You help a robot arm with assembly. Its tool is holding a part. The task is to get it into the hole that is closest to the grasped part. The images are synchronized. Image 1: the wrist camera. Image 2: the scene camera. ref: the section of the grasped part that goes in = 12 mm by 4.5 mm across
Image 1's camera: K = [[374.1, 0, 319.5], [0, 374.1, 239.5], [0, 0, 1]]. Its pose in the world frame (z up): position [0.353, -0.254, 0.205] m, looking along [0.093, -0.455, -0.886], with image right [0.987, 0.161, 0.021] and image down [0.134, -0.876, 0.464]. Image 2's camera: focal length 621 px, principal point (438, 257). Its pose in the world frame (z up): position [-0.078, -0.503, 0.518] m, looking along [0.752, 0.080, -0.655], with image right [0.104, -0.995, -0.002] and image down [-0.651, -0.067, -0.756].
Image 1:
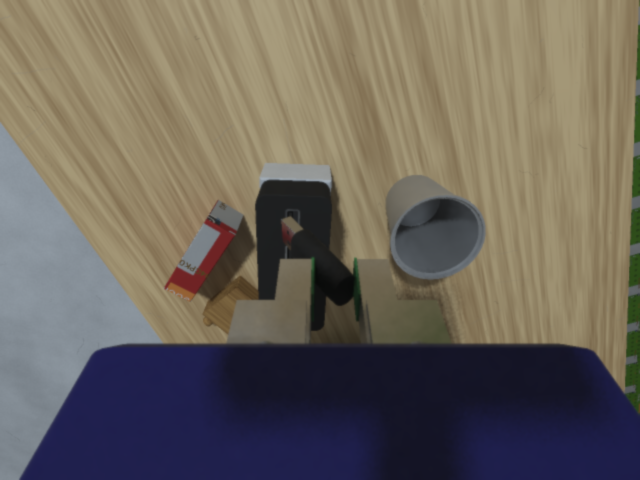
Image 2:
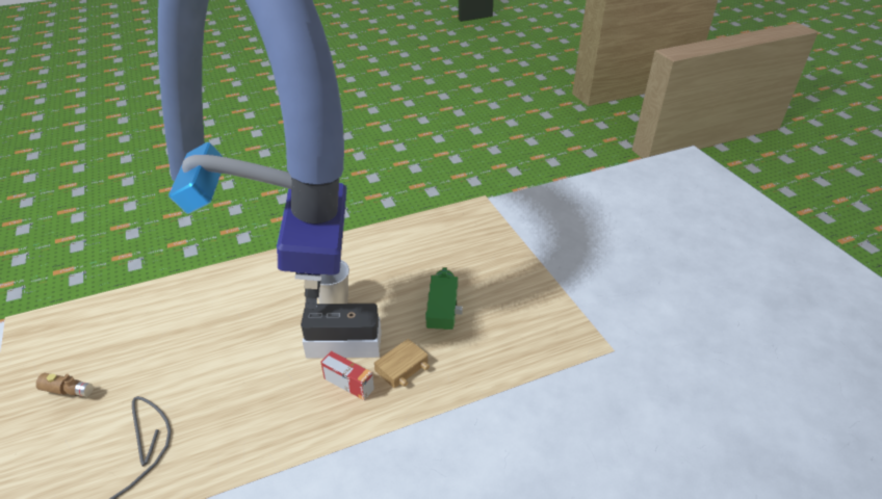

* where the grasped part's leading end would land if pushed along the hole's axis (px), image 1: (288, 217)
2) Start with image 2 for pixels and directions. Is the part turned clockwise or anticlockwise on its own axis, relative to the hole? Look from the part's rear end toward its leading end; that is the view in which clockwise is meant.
anticlockwise
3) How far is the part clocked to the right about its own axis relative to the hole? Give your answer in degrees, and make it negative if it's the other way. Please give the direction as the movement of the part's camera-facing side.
5.4
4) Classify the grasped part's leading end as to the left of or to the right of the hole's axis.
left
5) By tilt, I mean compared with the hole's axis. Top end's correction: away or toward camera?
toward
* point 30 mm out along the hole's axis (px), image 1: (289, 256)
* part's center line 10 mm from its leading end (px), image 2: (311, 298)
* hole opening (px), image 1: (292, 223)
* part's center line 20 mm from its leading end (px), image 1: (311, 255)
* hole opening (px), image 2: (315, 315)
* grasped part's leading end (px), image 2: (310, 308)
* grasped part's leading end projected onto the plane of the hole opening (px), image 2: (312, 316)
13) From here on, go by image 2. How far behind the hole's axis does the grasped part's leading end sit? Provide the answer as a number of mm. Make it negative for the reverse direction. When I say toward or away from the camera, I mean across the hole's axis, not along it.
-1.1
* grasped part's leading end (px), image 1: (286, 229)
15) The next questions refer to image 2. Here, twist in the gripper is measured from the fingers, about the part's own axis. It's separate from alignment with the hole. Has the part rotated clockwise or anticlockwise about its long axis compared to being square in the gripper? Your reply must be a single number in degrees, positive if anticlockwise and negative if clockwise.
-0.5
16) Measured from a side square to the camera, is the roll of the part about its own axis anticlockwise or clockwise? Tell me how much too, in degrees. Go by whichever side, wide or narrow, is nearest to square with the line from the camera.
Unclear from this view: probably between 23.0° clockwise and 7.0° anticlockwise. A closer look or another angle would help.
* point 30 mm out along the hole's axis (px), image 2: (311, 294)
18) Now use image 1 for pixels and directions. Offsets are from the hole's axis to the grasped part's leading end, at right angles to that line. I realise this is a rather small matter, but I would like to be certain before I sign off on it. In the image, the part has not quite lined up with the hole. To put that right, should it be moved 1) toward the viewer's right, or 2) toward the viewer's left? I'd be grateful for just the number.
1
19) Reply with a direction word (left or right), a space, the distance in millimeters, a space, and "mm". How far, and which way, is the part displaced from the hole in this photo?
left 2.3 mm
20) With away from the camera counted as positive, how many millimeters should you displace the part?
2.9 mm
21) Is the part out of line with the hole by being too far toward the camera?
Yes
